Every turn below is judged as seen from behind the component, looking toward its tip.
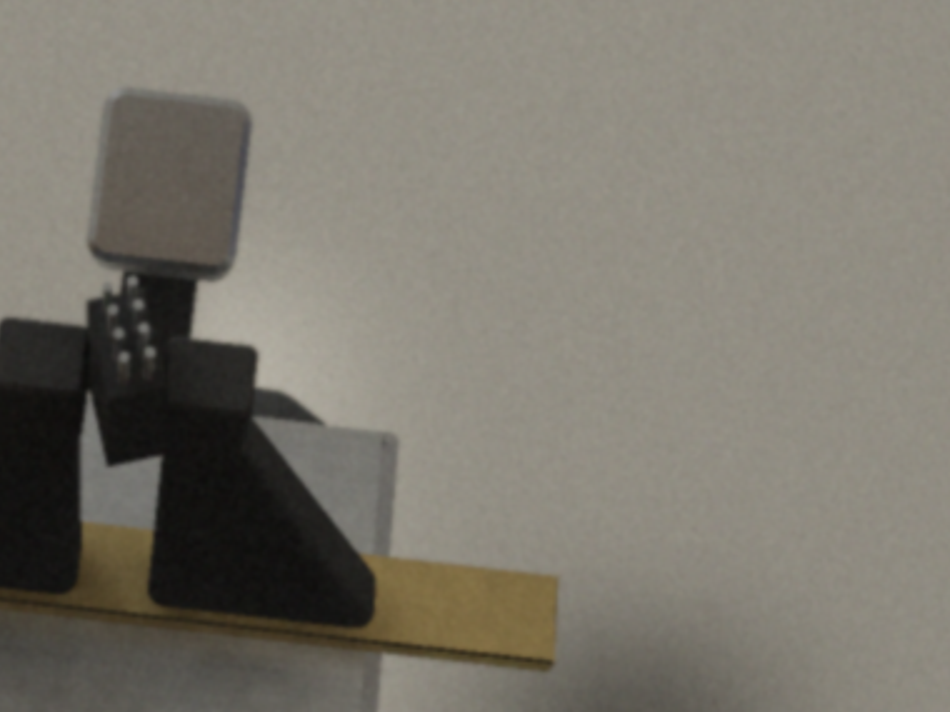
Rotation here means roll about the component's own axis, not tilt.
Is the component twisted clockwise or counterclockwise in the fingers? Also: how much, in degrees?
19.5 deg clockwise
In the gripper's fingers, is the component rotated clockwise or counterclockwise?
clockwise
